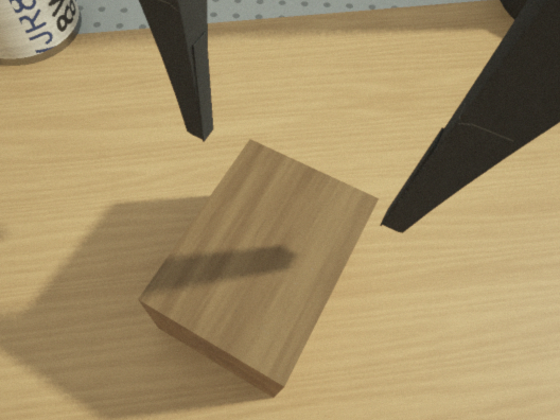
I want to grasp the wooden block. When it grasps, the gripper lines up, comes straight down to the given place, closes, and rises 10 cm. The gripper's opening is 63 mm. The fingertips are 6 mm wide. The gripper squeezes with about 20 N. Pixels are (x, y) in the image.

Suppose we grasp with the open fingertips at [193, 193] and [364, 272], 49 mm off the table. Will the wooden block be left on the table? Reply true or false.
true
